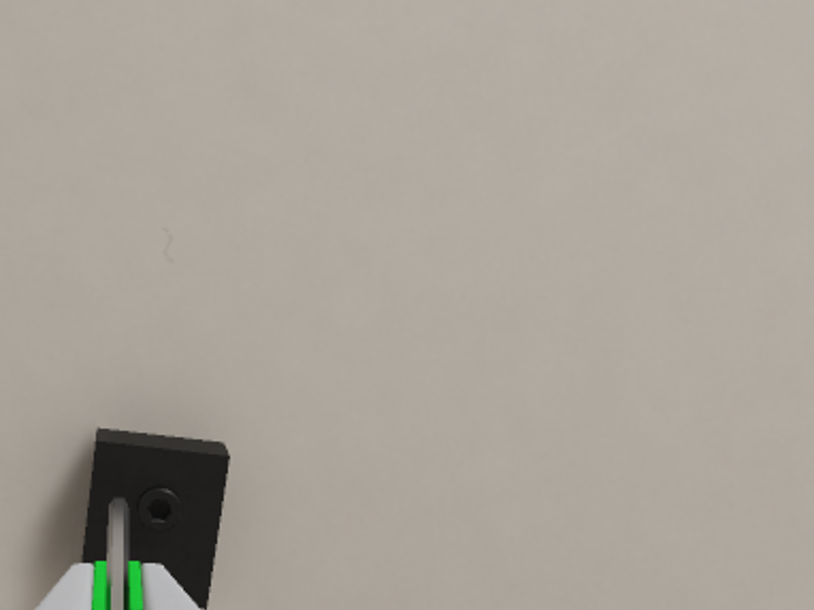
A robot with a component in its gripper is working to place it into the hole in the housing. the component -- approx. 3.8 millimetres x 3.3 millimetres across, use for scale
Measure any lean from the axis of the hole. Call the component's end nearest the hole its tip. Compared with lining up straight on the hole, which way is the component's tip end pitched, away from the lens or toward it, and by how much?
Toward the lens, 6°
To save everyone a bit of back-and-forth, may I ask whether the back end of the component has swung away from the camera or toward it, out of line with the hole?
Away
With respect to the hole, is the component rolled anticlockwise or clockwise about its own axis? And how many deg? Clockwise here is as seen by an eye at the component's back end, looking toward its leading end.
Unclear from this view: probably between 17° clockwise and 11° anticlockwise. A closer look or another angle would help.
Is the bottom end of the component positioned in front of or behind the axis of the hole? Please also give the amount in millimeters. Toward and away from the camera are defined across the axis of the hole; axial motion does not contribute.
In front, 3.5 mm
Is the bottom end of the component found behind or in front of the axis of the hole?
In front
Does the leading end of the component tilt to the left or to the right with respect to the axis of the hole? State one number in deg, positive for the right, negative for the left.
1
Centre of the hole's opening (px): (159, 510)
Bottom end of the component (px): (118, 504)
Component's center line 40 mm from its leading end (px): (117, 595)
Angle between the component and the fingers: 7°
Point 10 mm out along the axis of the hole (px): (161, 525)
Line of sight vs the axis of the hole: 16°
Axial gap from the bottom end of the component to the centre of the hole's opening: 5.7 mm
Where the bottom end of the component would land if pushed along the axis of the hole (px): (118, 497)
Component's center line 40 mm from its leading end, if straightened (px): (118, 573)
